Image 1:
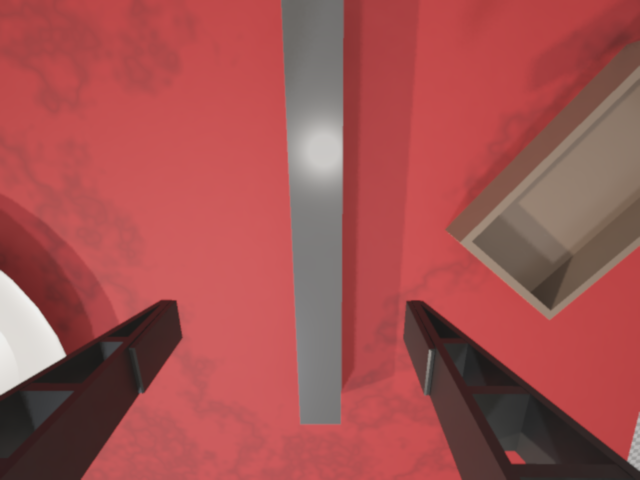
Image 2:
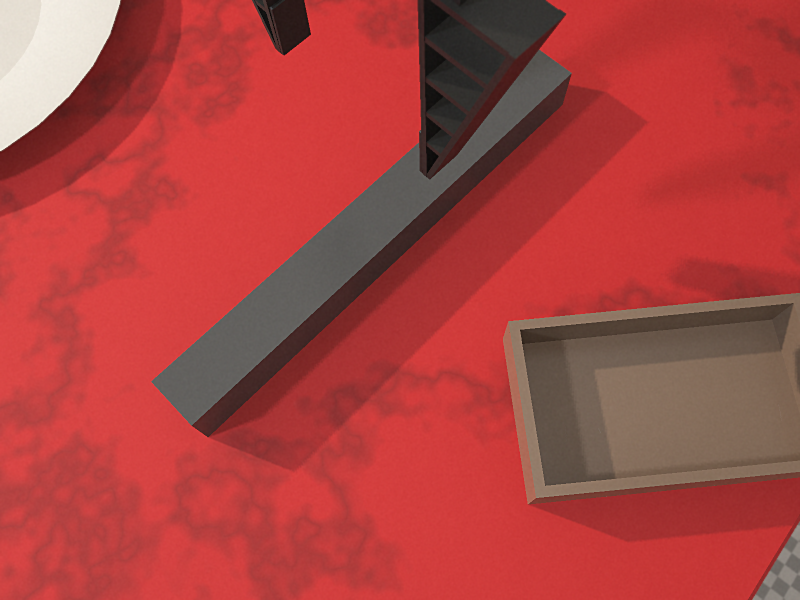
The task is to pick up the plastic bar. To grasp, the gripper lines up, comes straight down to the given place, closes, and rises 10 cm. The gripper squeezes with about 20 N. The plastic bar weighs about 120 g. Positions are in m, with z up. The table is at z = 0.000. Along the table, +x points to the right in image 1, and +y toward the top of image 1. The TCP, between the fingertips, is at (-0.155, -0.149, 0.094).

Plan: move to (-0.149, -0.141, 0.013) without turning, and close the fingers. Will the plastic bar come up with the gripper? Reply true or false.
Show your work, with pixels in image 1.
Open fingertips: (255, 220) and (382, 220)
Their height above the table: 0.013 m
Way in: clear.
The fingers overlap it by 0.011 m from their tips.
Width at the pads: 0.024 m
Once gripped, the pads press on it head-on.
Weight: about 120 g
Center of mass: (317, 243), 0.013 m horizontally from the middle of where it's gripped
The pads can hold that.
Answer: true

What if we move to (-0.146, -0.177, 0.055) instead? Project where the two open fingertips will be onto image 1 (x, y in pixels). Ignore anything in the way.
(247, 325) and (399, 325)

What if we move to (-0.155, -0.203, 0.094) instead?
(201, 454) and (391, 456)
